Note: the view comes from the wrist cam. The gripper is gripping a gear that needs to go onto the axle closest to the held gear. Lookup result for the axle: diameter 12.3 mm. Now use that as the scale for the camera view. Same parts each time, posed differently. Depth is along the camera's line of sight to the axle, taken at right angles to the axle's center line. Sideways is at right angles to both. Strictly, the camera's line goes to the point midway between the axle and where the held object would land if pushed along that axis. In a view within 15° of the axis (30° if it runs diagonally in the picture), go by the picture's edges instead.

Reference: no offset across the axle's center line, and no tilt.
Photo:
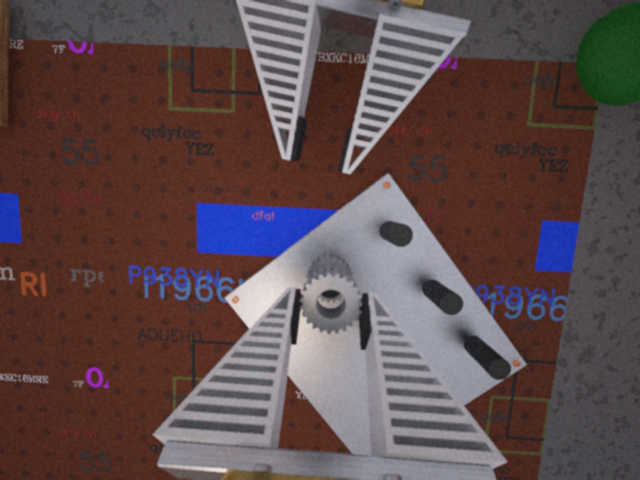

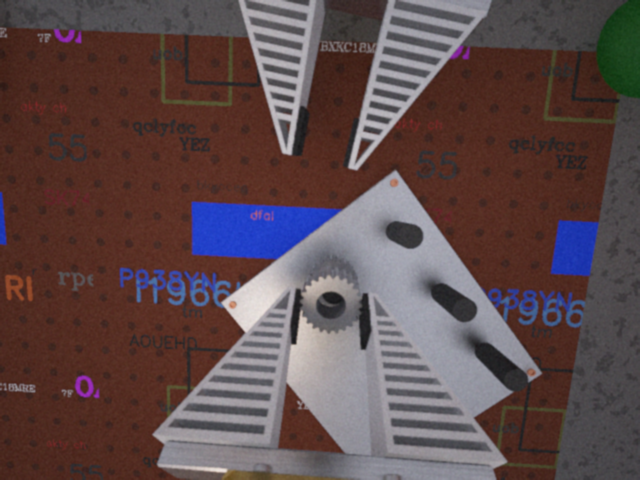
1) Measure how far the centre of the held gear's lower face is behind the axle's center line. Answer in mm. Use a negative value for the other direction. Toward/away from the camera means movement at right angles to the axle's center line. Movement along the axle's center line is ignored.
-0.4
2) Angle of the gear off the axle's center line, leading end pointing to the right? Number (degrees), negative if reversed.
1

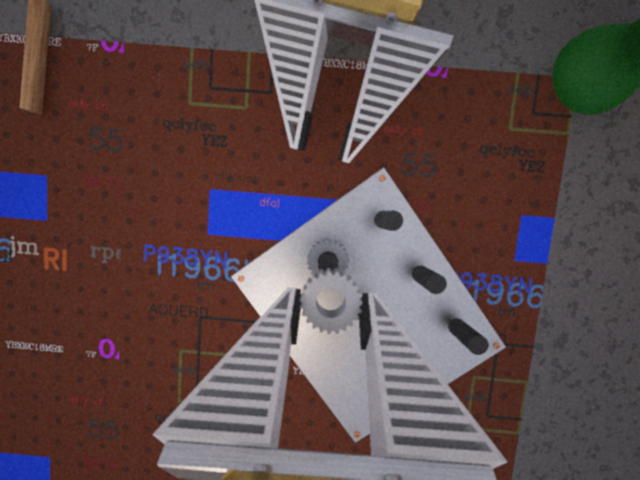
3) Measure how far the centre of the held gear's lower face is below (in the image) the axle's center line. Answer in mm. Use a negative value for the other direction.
9.3
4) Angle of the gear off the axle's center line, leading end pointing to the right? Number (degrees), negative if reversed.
0

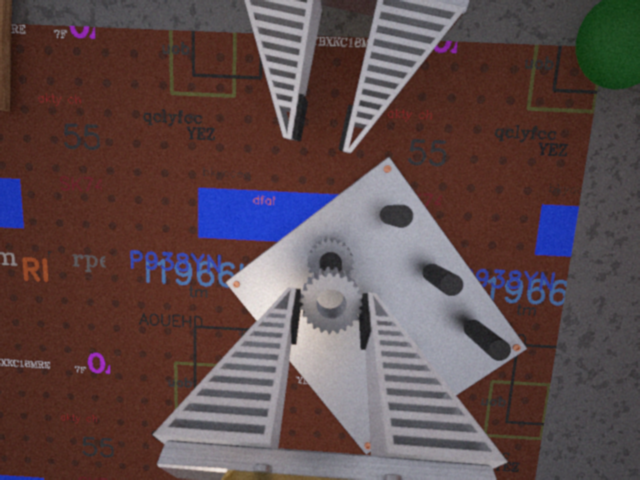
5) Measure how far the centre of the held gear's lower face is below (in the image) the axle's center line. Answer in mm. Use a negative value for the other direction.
9.8
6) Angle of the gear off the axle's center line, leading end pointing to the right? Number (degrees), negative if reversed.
-2

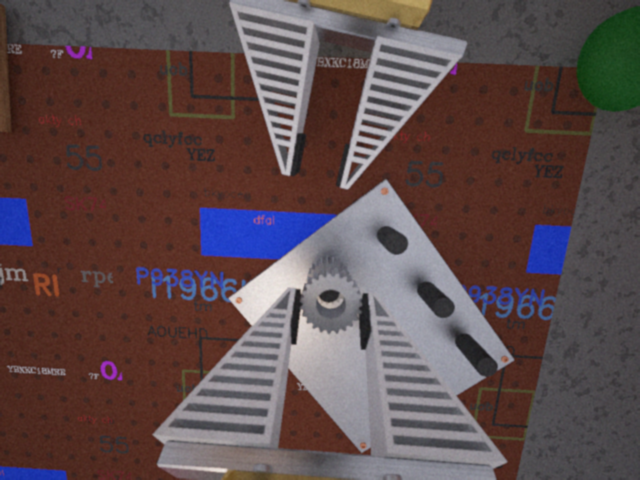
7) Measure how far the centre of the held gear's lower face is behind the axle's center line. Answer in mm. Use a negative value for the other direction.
-6.4
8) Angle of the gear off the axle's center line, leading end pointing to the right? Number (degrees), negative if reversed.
0

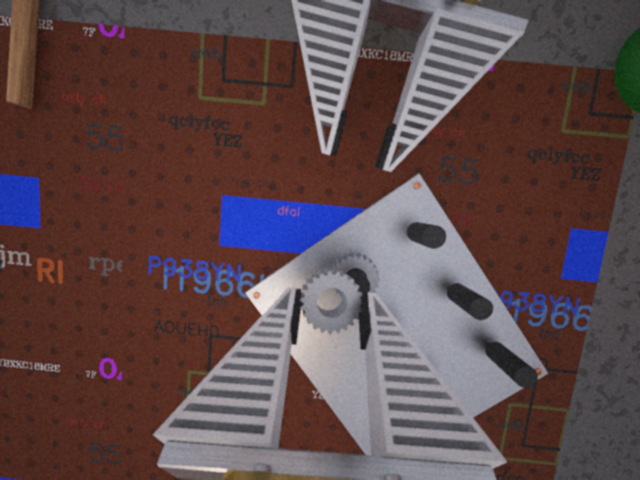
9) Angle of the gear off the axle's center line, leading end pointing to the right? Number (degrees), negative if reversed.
-7

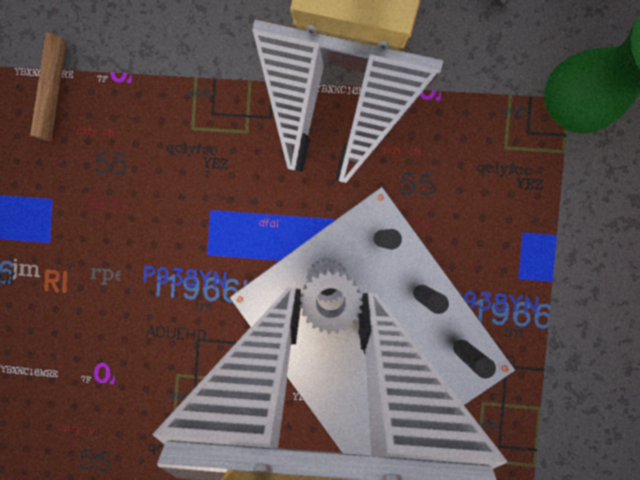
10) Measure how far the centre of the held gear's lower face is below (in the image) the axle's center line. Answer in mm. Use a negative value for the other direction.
0.3
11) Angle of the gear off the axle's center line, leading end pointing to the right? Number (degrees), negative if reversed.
-1

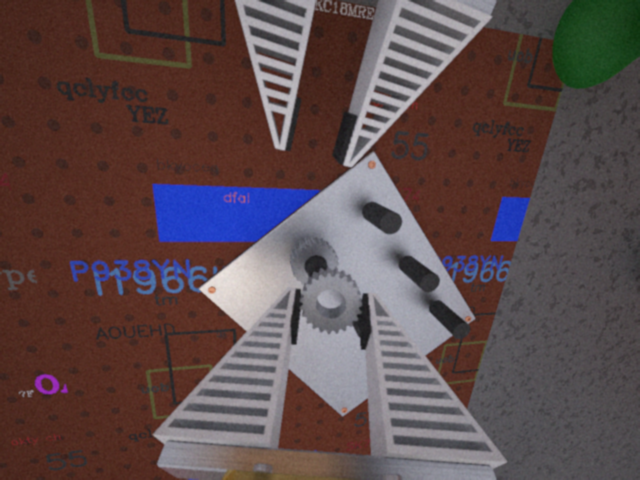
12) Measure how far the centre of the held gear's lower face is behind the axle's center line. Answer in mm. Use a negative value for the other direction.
4.1
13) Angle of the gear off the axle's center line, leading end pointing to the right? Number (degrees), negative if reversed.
7
